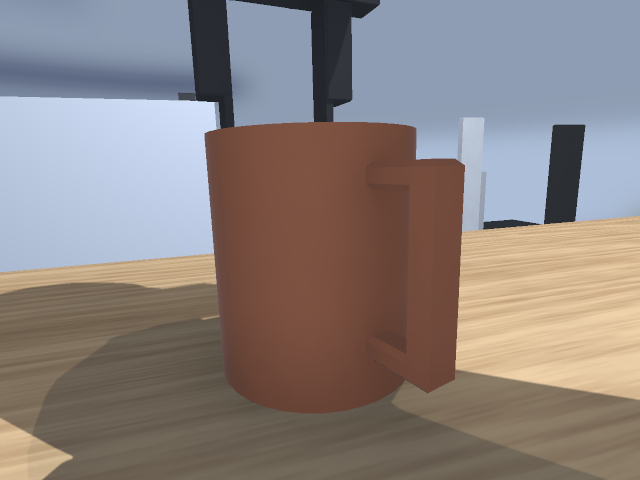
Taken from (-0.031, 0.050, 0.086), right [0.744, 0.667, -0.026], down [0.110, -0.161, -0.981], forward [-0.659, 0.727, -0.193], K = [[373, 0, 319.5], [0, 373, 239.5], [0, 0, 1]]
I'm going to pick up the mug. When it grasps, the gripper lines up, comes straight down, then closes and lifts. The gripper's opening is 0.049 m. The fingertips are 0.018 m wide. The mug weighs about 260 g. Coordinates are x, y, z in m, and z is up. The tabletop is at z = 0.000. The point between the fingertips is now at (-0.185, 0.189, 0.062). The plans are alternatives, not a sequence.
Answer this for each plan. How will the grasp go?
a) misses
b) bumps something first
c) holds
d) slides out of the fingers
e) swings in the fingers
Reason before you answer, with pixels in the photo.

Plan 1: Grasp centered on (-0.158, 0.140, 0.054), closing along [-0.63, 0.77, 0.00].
Open fingertips: (221, 261) and (252, 235)
Their height above the table: 0.054 m
Way in: a finger hits the mug at (237, 139).
Answer: b

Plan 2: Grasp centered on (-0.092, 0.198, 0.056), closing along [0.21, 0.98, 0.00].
Open fingertips: (409, 246) and (483, 230)
Their height above the table: 0.056 m
Way in: a finger hits the mug at (398, 126).
Answer: b

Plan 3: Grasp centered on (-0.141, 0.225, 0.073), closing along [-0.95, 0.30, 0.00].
Open fingertips: (357, 187) and (416, 191)
Their height above the table: 0.073 m
Way in: clear.
Between the pads: nothing. They close 0.003 m to the side of it.
Answer: a
